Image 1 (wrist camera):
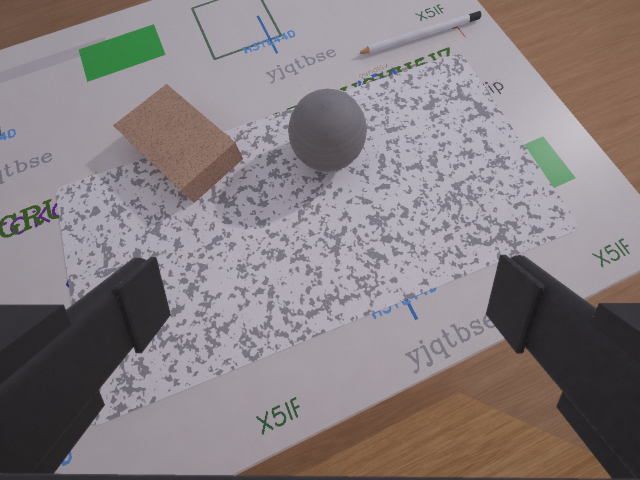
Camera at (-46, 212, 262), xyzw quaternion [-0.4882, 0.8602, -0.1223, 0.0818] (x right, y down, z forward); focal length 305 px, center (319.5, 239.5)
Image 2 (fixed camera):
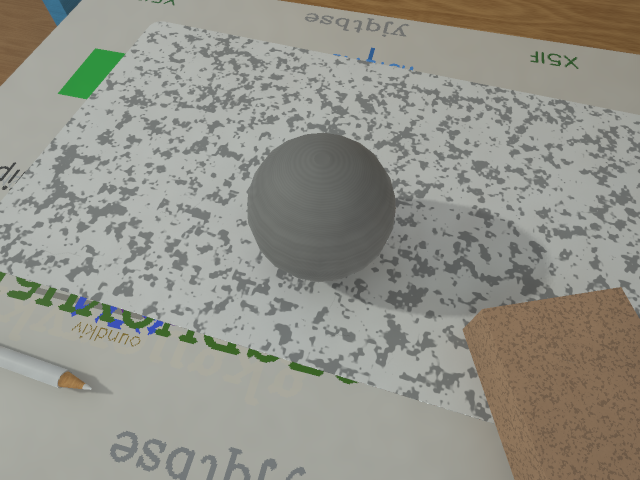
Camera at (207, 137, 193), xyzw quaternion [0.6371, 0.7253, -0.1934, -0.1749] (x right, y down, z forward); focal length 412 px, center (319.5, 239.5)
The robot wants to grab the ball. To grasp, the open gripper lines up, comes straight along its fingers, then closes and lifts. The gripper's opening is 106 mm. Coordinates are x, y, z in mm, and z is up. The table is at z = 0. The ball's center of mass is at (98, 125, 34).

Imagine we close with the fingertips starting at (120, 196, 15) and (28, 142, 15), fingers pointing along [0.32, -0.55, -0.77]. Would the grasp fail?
Yes.
